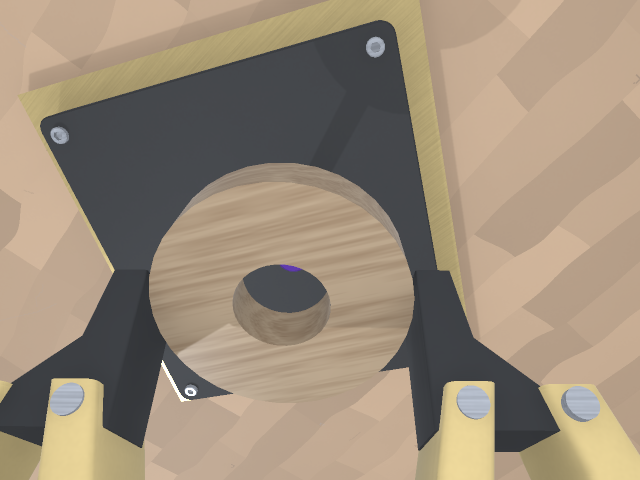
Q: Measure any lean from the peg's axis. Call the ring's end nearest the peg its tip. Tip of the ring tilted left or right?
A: Left

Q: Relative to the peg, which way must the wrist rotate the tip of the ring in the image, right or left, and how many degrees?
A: Right, 3 degrees

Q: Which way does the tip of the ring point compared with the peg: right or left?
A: Left

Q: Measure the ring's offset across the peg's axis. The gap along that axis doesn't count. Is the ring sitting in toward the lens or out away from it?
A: out

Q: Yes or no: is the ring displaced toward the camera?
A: No
